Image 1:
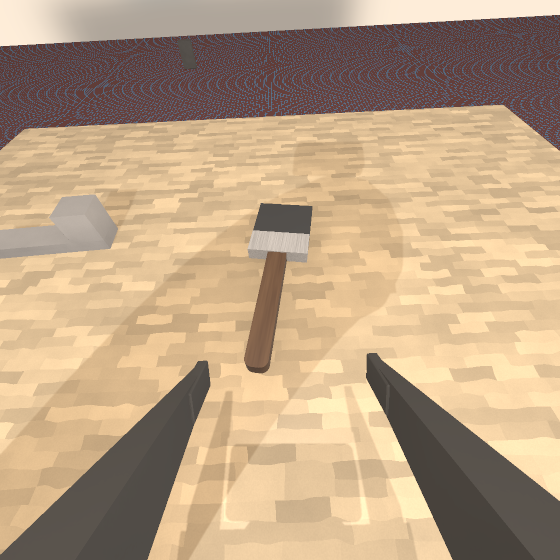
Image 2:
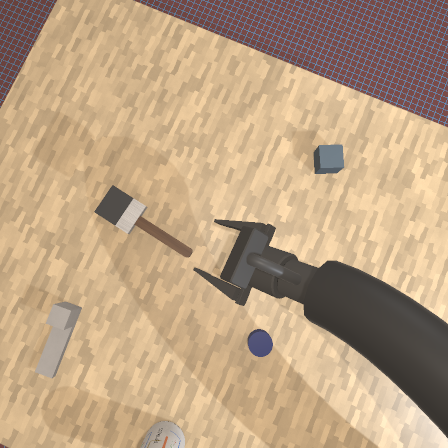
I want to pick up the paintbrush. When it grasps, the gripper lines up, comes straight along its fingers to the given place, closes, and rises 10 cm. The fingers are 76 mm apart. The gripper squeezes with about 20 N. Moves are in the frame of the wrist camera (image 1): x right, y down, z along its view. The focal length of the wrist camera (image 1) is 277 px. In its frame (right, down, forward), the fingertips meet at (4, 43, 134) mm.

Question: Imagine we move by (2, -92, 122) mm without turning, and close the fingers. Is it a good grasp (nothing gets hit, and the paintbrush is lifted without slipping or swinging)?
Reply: No

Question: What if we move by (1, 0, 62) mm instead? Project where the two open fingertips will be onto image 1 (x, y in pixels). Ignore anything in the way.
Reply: (233, 343) and (340, 338)

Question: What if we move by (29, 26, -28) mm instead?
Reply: (265, 464) and (463, 456)

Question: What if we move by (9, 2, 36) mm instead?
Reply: (239, 356) and (362, 351)

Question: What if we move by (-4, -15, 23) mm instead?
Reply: (212, 333) and (346, 327)

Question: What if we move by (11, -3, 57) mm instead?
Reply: (246, 341) and (356, 336)

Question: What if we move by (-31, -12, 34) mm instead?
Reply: (172, 334) and (296, 329)

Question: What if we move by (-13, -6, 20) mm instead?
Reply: (195, 350) and (331, 344)

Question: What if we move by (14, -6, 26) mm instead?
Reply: (245, 347) and (376, 341)
